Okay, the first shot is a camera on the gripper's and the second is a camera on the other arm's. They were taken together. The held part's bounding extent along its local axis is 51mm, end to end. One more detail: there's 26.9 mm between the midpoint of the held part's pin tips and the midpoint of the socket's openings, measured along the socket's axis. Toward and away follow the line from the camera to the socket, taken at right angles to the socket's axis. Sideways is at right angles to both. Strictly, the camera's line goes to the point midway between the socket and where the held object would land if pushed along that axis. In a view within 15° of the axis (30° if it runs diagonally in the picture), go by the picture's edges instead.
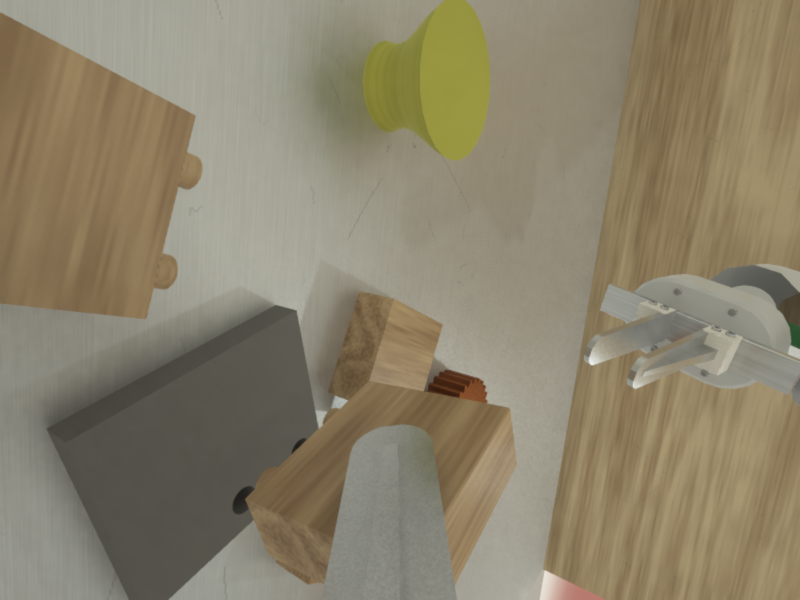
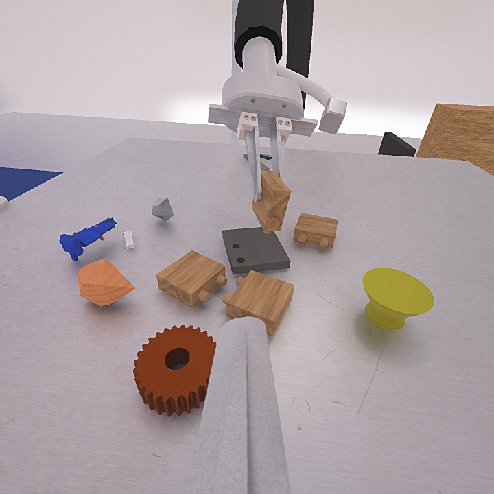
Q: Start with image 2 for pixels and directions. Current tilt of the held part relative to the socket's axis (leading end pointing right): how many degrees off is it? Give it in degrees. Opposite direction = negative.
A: -6.9

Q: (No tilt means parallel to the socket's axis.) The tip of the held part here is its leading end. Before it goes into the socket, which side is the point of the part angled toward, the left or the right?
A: It's angled toward the left.

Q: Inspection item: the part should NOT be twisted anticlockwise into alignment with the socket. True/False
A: True

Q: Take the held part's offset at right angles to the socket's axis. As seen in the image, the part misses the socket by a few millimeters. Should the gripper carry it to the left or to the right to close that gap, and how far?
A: To the left, 25.3 mm

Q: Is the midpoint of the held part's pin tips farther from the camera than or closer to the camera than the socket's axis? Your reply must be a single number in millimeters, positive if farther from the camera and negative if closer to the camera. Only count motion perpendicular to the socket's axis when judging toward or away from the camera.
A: 14.9

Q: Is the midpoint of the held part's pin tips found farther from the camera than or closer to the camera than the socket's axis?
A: farther

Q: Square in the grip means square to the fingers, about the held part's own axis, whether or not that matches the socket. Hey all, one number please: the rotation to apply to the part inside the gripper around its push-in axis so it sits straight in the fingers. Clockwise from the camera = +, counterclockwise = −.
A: 5.5°

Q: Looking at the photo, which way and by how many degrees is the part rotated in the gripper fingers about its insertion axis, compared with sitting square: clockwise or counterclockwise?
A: counterclockwise, 5.5°

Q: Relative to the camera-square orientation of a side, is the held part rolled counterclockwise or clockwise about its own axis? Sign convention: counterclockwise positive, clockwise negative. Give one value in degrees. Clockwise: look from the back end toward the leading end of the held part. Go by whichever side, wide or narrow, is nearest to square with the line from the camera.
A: 23.3
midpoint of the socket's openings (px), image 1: x=274, y=473
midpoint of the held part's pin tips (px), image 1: x=301, y=450
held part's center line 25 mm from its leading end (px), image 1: x=376, y=475
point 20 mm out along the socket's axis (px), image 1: x=318, y=497
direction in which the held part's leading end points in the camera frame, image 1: [-0.83, -0.06, 0.56]
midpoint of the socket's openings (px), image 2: x=238, y=252
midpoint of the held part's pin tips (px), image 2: x=263, y=225
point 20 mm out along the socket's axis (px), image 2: x=238, y=237
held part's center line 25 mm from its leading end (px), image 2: x=268, y=204
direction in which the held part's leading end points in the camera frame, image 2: [-0.16, 0.81, 0.57]
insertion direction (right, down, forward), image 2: [-0.04, 0.82, 0.57]
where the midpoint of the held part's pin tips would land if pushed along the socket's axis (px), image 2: x=261, y=246
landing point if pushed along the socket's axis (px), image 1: x=236, y=420
